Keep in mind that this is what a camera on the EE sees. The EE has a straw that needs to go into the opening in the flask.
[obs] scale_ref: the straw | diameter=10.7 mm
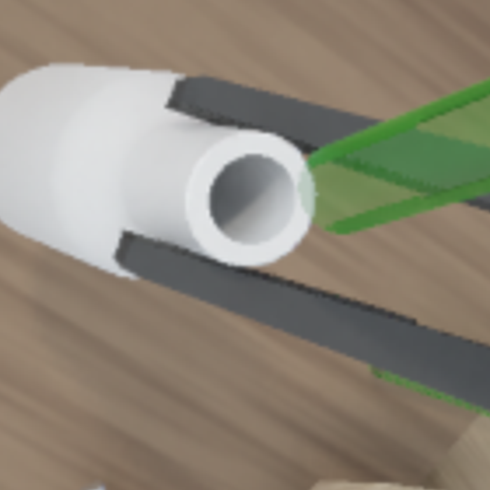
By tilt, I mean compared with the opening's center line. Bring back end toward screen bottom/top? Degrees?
Toward screen bottom, 11°

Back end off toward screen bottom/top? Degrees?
Toward screen top, 11°

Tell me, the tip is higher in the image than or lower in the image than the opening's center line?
higher

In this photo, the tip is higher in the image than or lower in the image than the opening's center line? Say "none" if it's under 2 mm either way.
higher

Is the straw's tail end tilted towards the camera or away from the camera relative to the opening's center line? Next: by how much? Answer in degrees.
3° towards

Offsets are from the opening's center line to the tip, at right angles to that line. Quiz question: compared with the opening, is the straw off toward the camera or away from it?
Away from it

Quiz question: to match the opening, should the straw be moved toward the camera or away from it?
Toward it

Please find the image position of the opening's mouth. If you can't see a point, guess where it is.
[252, 199]

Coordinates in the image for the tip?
[341, 188]

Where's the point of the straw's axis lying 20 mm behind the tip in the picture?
[407, 165]

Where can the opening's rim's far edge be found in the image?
[294, 208]

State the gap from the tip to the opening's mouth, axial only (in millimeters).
23

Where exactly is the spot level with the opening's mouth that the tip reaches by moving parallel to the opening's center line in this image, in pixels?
[274, 175]

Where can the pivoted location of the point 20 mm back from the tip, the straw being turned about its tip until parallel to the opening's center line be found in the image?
[409, 202]
